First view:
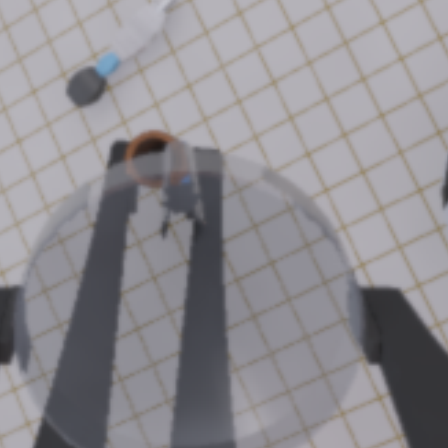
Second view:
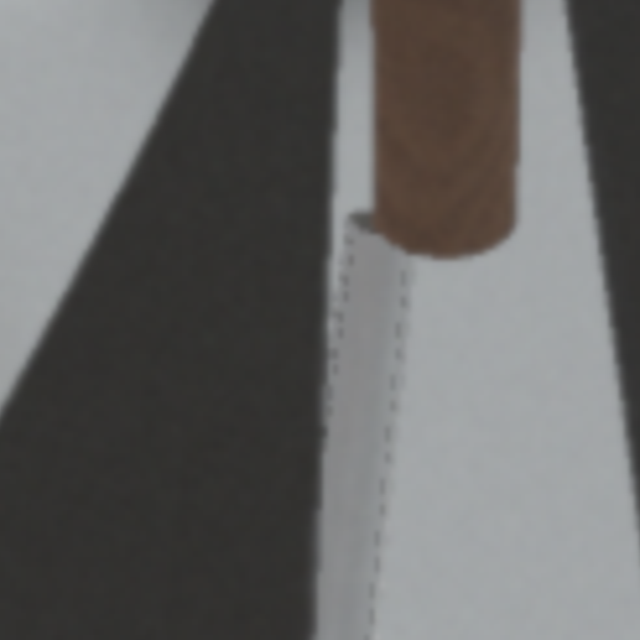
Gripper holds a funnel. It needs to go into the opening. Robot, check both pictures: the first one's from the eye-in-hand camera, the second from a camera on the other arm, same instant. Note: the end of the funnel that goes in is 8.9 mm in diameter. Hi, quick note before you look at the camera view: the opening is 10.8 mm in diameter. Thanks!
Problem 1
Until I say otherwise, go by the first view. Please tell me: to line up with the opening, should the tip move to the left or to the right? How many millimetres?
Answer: left, 6 mm
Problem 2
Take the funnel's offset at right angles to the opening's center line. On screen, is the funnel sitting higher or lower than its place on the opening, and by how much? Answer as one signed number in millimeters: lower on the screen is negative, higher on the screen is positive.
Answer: +1 mm
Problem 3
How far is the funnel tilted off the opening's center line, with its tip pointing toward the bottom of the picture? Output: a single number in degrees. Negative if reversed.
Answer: -20
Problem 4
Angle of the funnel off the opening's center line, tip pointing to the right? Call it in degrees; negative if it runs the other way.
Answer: -5
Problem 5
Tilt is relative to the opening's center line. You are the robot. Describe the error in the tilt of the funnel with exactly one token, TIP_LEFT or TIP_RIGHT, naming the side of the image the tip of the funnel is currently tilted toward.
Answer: TIP_LEFT
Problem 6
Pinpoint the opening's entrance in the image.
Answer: (153, 159)
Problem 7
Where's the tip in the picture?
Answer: (178, 153)
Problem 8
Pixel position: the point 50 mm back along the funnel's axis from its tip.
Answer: (183, 235)
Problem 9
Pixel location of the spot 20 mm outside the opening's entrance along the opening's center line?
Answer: (145, 157)
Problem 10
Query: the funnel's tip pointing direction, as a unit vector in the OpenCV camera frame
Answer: [0.00, -0.37, 0.93]
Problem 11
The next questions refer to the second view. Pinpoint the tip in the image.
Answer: (382, 220)
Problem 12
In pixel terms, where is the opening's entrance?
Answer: (444, 219)
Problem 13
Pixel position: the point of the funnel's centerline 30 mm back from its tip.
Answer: (346, 523)
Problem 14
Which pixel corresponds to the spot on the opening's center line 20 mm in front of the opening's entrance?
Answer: (442, 390)
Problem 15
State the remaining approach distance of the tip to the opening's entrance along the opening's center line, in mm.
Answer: 1 mm
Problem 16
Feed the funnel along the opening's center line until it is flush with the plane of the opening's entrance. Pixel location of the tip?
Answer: (382, 208)
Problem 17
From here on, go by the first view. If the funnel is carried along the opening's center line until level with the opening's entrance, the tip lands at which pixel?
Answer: (179, 153)
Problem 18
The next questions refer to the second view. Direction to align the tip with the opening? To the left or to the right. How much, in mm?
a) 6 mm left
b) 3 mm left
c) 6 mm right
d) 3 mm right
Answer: c
